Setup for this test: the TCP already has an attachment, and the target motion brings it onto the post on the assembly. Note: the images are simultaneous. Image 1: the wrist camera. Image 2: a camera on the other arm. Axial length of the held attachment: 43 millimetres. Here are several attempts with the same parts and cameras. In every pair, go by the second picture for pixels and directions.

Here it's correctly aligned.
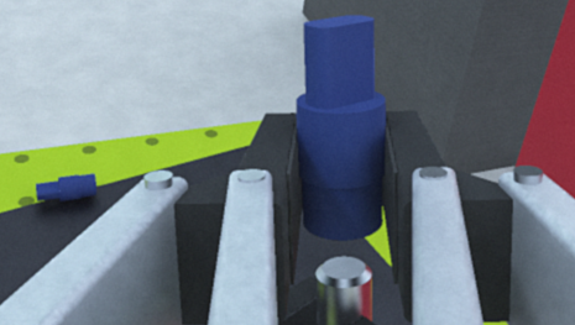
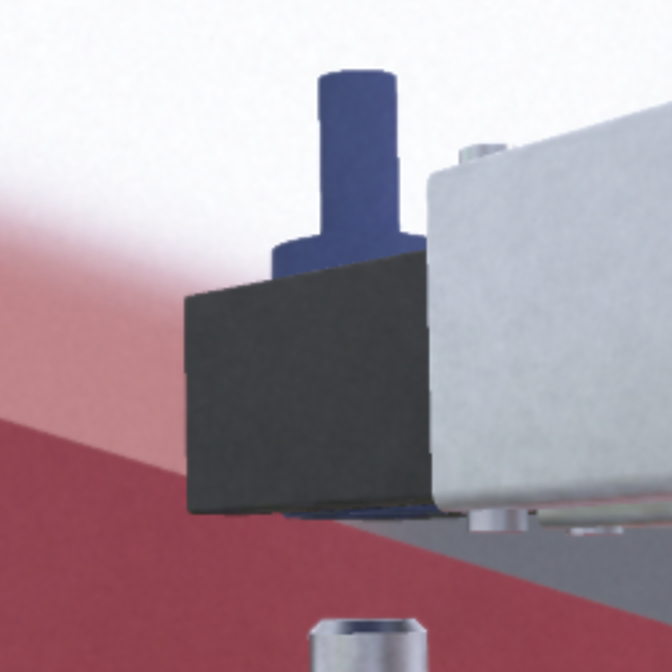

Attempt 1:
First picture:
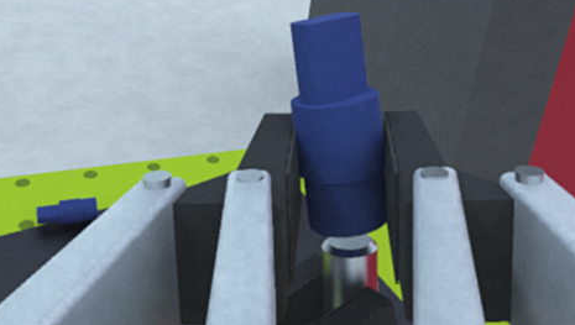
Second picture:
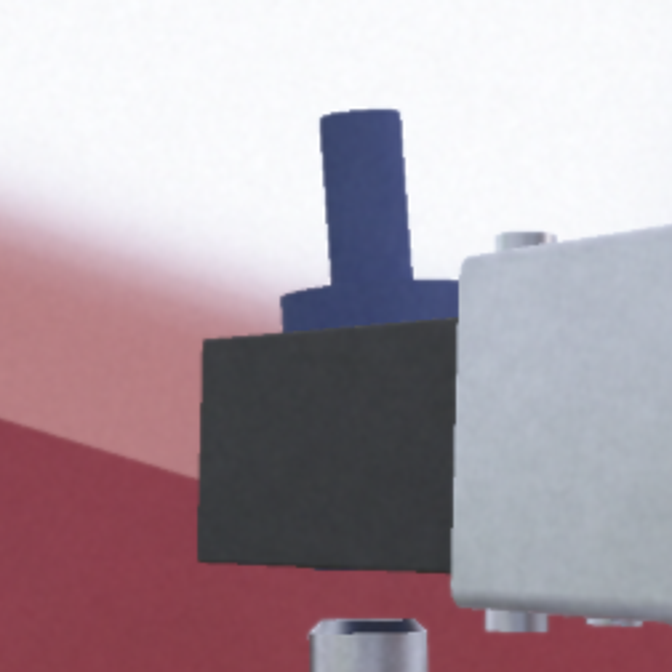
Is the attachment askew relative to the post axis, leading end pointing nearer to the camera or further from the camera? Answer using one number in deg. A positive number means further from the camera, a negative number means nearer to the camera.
4

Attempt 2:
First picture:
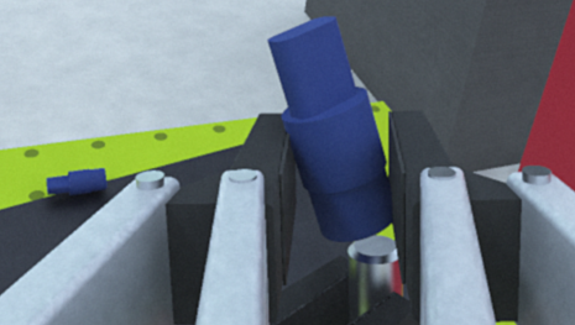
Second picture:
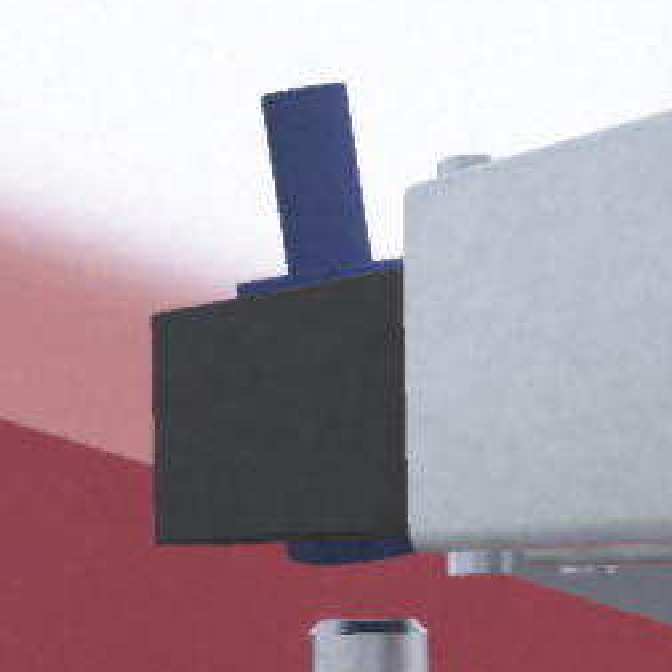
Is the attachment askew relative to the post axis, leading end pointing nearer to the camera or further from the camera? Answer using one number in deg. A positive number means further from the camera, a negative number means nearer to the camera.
13
